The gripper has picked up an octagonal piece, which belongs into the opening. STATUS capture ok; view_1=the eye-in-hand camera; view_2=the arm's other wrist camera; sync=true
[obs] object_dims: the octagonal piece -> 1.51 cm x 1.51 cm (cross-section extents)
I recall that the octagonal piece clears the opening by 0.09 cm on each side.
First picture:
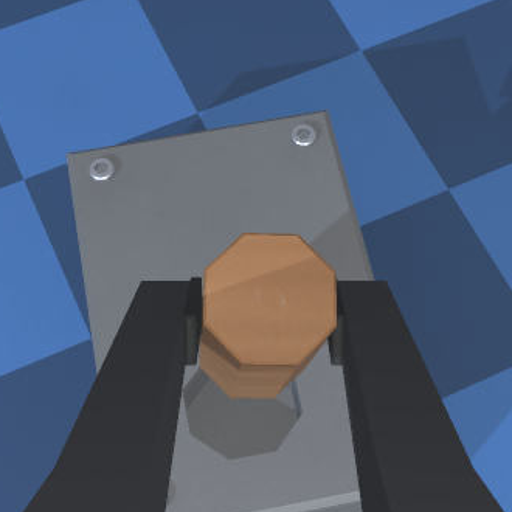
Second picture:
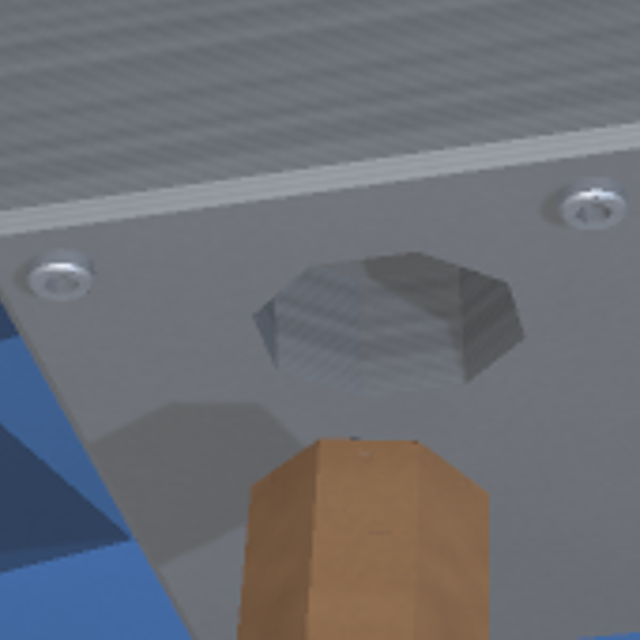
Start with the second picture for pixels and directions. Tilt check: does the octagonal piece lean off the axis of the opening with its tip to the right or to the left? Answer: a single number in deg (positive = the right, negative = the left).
4

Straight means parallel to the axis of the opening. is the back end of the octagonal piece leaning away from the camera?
no

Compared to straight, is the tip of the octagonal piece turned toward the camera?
No

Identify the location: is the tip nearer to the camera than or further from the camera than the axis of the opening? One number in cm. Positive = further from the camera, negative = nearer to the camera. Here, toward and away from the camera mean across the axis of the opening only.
0.42
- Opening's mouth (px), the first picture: (242, 401)
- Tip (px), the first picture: (252, 345)
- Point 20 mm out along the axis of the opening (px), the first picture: (239, 348)
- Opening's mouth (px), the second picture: (389, 326)
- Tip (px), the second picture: (370, 520)
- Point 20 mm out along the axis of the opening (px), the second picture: (401, 618)
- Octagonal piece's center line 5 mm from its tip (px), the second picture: (367, 582)
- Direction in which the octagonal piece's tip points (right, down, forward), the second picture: [0.06, -0.52, 0.85]
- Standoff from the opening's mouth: 1.14 cm
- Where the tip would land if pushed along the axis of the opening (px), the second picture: (365, 360)
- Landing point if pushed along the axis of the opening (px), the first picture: (253, 374)

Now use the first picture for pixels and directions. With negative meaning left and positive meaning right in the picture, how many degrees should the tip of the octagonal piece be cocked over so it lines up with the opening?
3°

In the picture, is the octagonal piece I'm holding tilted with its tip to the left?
Yes

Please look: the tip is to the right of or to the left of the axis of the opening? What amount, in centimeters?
Right, 0.18 cm

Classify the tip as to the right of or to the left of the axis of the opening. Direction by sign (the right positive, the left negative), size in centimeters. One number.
0.18

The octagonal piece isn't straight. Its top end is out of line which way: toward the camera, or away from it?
toward
